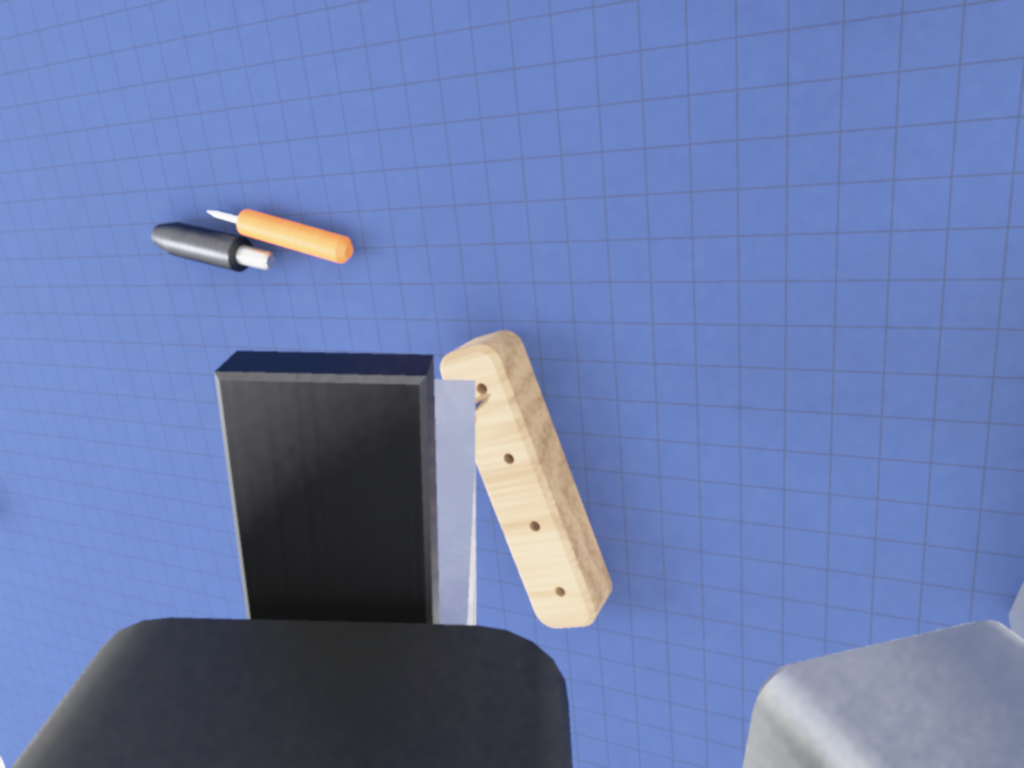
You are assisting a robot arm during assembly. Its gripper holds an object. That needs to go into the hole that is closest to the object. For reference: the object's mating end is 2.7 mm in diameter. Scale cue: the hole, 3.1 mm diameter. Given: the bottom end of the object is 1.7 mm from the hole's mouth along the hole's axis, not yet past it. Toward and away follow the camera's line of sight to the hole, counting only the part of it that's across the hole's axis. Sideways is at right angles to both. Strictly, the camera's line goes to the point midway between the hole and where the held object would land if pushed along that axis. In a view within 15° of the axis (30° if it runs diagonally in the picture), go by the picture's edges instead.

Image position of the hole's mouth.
(481, 388)
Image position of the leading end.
(490, 393)
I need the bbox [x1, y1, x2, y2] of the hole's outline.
[476, 383, 487, 394]
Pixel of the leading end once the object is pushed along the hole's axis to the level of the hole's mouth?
(493, 391)
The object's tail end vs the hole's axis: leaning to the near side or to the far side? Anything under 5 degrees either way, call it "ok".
ok
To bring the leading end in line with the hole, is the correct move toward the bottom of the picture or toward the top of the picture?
Up
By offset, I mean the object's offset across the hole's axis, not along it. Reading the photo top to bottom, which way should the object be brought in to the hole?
Toward the top
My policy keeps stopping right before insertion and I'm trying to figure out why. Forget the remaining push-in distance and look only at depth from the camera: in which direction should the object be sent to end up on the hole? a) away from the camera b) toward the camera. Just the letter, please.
a
